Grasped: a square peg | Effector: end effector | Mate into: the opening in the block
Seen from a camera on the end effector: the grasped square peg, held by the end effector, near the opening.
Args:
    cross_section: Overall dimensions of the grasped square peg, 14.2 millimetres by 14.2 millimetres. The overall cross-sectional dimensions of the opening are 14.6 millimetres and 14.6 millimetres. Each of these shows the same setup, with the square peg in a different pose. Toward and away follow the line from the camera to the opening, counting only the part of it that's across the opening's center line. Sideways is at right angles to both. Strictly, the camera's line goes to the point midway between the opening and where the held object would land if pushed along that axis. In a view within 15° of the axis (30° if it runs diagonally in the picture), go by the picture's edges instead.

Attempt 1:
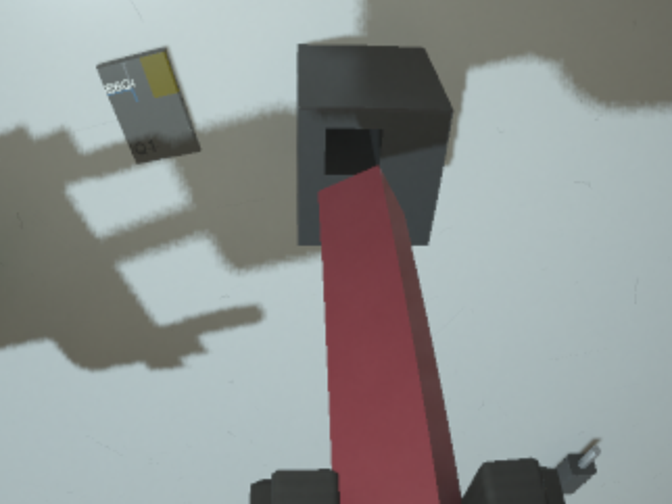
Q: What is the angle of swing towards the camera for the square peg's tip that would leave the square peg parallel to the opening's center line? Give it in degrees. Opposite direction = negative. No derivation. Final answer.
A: 2.3
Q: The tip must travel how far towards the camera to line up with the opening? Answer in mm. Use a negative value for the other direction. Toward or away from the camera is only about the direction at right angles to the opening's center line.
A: -5.6
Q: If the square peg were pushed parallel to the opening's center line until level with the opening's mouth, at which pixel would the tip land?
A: (351, 134)

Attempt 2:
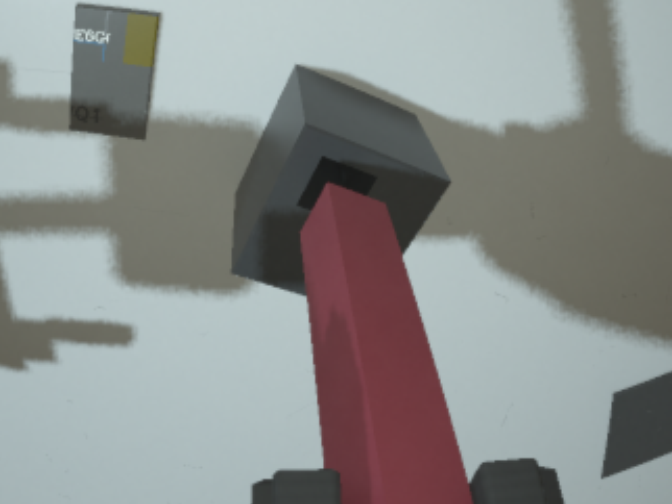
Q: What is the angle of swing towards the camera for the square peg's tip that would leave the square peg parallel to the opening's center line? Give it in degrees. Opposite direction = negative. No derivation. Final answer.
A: 0.1
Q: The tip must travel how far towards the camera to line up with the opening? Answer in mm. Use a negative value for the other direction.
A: -0.2
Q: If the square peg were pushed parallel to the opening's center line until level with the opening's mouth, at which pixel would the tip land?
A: (336, 190)

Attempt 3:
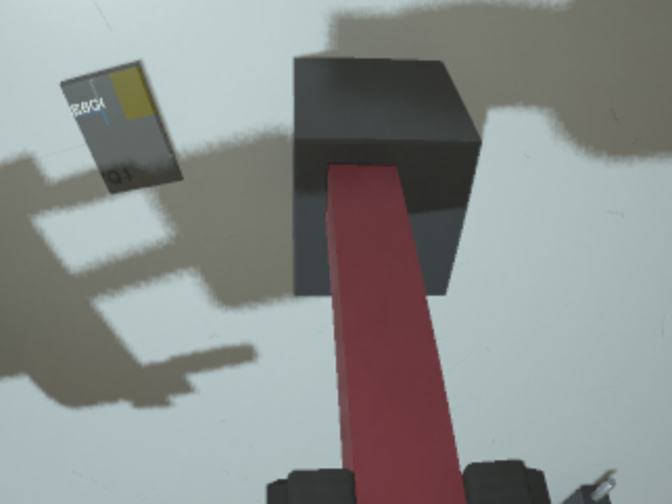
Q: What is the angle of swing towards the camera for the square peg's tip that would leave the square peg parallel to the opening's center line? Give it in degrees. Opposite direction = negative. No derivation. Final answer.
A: 0.0
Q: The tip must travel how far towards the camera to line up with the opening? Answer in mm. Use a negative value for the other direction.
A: 0.0
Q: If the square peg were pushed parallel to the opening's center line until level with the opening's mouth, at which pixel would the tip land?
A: (359, 191)

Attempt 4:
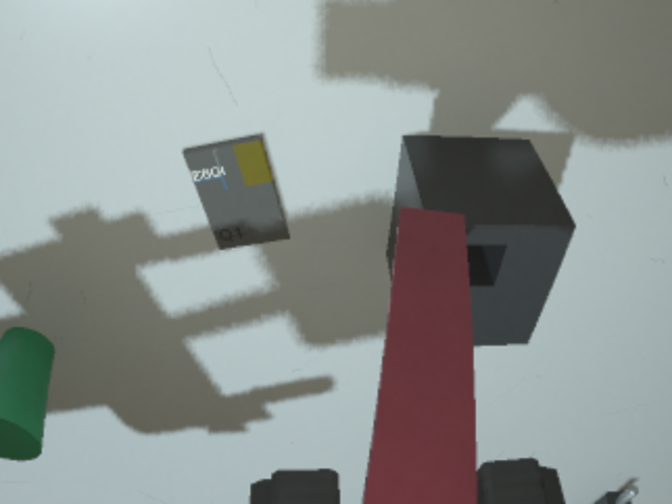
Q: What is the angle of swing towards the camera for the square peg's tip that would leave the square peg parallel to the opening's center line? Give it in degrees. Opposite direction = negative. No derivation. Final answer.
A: 12.9
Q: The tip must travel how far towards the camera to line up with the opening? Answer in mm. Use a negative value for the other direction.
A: -19.0
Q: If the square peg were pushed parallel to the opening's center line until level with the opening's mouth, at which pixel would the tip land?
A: (424, 222)
